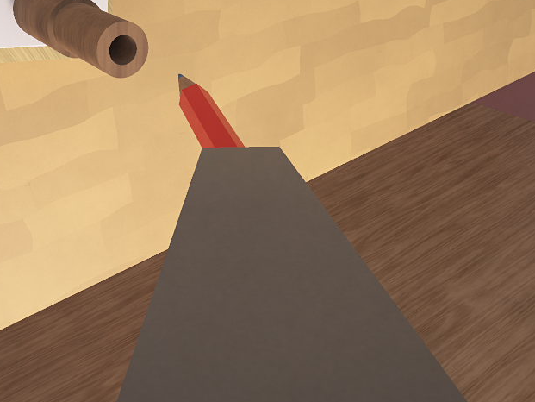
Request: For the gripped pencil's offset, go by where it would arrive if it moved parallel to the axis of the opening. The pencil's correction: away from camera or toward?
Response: Toward the camera.

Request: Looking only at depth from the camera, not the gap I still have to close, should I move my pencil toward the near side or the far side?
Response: Toward the near side.

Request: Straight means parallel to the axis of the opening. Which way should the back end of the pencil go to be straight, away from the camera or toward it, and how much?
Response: Away from the camera, 15 degrees.

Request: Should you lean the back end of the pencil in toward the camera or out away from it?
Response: away

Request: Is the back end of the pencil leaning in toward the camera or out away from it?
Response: toward

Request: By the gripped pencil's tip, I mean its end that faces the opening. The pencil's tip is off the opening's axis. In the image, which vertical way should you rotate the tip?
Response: Down
